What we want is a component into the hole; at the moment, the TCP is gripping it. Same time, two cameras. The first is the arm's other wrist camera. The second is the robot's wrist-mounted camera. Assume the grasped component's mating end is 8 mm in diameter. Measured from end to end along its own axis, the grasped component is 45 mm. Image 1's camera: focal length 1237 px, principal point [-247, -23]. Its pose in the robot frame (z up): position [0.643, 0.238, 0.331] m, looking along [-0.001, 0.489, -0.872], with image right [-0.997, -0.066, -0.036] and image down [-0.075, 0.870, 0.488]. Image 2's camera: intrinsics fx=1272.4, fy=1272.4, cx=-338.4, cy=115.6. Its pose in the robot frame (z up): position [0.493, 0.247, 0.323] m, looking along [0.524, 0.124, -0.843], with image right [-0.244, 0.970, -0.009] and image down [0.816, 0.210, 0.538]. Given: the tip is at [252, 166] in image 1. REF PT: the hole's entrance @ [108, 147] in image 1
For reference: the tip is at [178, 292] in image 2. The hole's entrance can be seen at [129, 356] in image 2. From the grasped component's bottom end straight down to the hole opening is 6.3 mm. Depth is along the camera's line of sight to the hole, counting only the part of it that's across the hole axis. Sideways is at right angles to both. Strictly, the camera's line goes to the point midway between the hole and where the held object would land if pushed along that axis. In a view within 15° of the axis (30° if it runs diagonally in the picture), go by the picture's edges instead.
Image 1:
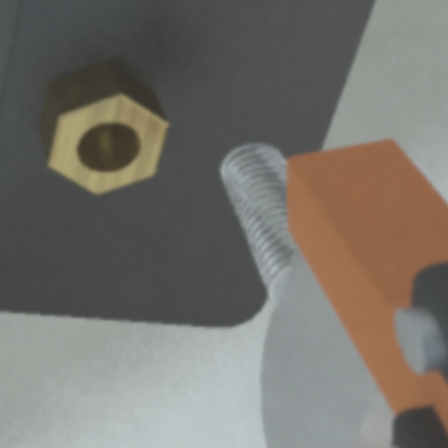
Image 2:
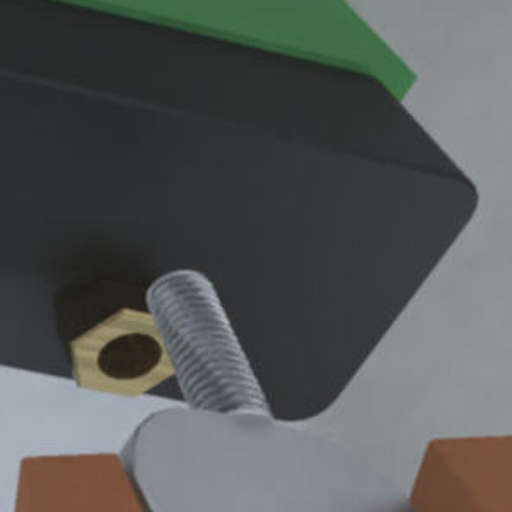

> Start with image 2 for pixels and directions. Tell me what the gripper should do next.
Tilt the component's rear end 2° right, pivoting on its tip. Shift the component 0.9 cm left and 1.4 cm away from the camera. Then slide it straight in.
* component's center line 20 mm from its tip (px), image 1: [299, 273]
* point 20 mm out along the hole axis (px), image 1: [144, 249]
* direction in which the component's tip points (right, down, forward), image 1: [0.09, -0.47, 0.88]
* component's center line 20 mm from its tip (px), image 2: [232, 417]
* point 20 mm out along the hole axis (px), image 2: [179, 471]
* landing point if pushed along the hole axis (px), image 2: [161, 259]
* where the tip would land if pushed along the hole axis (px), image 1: [237, 137]
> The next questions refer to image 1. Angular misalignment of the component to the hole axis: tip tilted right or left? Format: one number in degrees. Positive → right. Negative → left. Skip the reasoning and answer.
2
